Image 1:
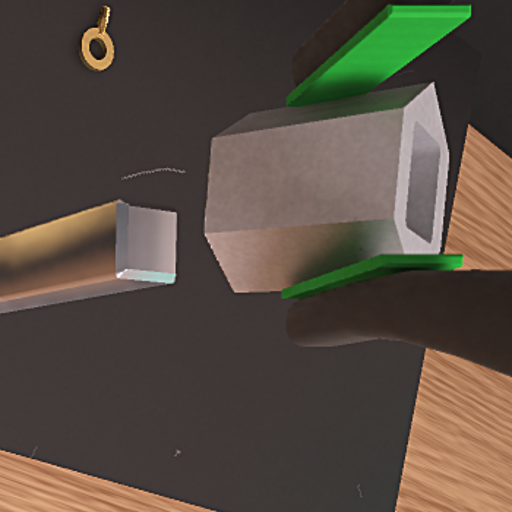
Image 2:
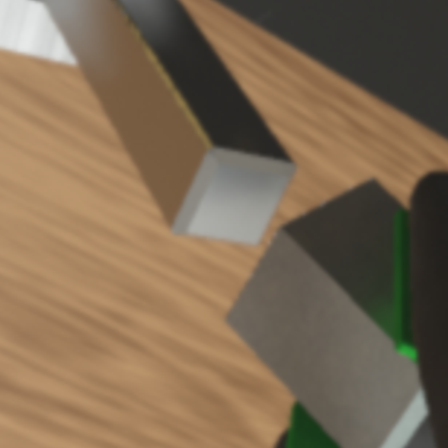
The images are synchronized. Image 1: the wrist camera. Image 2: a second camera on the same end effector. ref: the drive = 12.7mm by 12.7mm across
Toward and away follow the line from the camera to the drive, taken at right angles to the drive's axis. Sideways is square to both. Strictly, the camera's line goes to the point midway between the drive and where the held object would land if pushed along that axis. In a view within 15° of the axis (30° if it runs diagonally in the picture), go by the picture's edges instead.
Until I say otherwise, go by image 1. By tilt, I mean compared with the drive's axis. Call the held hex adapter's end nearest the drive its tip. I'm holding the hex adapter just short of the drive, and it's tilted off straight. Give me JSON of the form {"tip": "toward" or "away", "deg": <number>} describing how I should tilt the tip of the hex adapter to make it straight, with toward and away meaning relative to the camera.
{"tip": "away", "deg": 19}

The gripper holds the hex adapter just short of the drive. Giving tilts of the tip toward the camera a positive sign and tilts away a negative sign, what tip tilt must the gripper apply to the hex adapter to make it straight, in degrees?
-19°

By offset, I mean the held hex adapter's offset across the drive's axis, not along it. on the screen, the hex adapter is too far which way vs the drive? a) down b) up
b

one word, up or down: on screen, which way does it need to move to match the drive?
down

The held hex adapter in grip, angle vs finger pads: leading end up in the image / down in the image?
up

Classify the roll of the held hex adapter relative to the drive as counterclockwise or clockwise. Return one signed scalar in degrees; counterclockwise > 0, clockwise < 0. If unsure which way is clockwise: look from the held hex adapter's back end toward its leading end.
-3

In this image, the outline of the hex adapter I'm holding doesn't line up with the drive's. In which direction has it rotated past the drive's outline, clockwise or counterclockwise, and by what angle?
Clockwise, 3°.

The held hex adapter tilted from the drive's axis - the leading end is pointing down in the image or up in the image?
up

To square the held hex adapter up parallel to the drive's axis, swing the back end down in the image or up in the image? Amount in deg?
up, 8 degrees

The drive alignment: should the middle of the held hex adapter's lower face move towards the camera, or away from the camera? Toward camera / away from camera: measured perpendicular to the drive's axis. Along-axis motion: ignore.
towards

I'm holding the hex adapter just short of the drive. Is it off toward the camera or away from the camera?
It's off away from the camera.

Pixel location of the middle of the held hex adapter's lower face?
[240, 203]

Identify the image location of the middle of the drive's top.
[152, 240]

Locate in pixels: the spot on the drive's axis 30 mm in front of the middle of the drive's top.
[309, 202]

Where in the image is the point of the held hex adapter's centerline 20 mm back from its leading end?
[389, 188]

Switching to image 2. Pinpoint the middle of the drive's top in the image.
[238, 205]

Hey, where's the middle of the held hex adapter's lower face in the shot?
[316, 267]

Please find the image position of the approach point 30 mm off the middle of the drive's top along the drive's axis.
[337, 362]

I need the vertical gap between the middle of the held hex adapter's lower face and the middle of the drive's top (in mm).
16.1 mm

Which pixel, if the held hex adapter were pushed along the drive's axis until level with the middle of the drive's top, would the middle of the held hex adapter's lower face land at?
[264, 188]

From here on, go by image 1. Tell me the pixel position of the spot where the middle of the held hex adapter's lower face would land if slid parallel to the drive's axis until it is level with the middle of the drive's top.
[163, 223]

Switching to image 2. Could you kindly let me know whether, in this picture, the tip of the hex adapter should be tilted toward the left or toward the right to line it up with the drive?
The tip should be tilted toward the right.

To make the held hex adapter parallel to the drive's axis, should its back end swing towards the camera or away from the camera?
towards

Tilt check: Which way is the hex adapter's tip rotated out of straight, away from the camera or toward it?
The tip is rotated 18° toward the camera.
